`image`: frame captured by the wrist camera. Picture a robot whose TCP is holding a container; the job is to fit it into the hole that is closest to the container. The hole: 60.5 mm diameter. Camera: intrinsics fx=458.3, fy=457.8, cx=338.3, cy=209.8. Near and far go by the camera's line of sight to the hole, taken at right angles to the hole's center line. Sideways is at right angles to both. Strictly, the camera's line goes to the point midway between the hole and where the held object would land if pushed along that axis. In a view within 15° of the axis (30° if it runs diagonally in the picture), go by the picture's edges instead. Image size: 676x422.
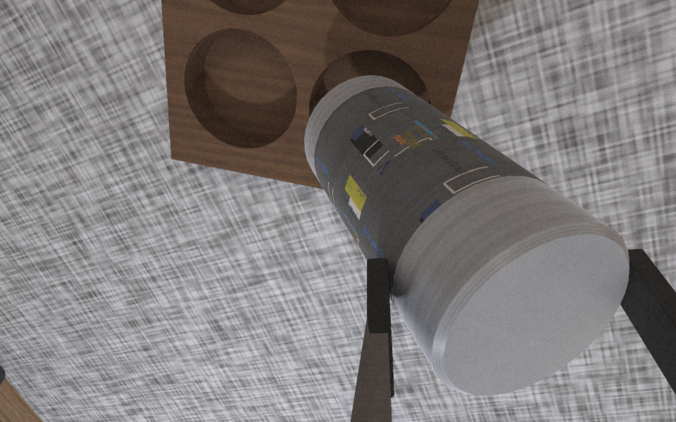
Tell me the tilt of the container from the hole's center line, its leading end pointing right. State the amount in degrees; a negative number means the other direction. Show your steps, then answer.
Leading end at (362, 135)
50 mm back along its center line: (409, 185)
If it were straight, that would be at (340, 177)
The difference has a component of 65.2 px right
At about 2.7 px/mm, that's 65.2 / 2.7 = 24.1 mm
Its tail end leans asin(24.1 / 50) = 29° that way, so its leading end points left
=> -29
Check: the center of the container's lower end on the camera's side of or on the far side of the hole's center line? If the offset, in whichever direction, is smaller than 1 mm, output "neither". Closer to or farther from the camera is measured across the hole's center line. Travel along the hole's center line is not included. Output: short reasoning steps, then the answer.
Leading end at (362, 135), hole at (368, 114)
Gap along the axis ≈ 18.3 mm
Pushed straight in, it lands at (367, 123)
Its miss has a component of 8.6 px away from the camera
Scale that way ≈ 1.97 px/mm
Offset = 8.6 / 1.97 = 4.4 mm
=> far side
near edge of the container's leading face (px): (385, 81)
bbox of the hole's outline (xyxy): [309, 50, 431, 171]
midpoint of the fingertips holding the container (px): (498, 271)
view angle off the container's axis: 31°
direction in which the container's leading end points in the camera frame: [-0.31, -0.51, 0.80]
